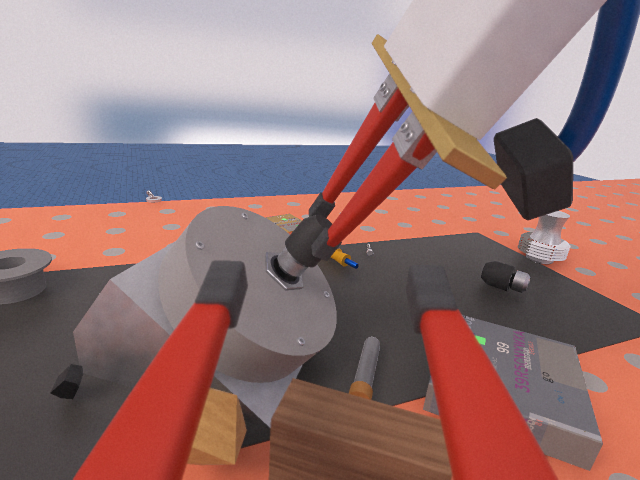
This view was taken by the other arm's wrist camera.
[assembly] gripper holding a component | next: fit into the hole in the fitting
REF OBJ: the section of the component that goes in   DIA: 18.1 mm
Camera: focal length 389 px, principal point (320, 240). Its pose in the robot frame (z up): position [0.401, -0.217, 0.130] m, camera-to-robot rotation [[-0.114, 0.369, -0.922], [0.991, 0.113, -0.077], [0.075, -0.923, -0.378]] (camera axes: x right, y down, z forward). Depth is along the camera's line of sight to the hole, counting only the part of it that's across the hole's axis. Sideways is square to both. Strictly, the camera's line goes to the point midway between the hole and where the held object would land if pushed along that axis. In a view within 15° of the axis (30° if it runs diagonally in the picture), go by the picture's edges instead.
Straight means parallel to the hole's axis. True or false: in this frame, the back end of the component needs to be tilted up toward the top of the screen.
False
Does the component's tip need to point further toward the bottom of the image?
No
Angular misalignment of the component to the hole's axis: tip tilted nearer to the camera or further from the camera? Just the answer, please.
Nearer
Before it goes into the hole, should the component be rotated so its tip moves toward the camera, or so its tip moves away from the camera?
It should be rotated so its tip moves away from the camera.
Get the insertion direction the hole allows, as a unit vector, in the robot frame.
[-0.10, -0.60, -0.79]
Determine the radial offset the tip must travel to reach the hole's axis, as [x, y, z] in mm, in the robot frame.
[-2.4, 0.3, 0.1]
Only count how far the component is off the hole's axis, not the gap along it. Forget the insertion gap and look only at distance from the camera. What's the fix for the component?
Move it away from the camera.
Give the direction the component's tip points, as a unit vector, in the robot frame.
[-0.03, -0.56, -0.83]
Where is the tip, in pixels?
(287, 268)
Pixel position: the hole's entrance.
(285, 269)
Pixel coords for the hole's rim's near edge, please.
(279, 275)
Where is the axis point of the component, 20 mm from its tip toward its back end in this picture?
(307, 245)
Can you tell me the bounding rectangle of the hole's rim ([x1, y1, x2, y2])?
[273, 257, 297, 281]
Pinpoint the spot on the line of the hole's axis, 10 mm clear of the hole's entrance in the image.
(295, 259)
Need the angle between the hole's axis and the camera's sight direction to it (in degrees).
57.6
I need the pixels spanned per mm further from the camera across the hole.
0.9
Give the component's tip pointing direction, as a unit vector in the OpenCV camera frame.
[-0.62, 0.69, 0.38]
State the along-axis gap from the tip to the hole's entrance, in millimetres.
3.2
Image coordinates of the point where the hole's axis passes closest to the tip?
(288, 266)
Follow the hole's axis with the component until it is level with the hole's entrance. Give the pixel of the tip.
(284, 271)
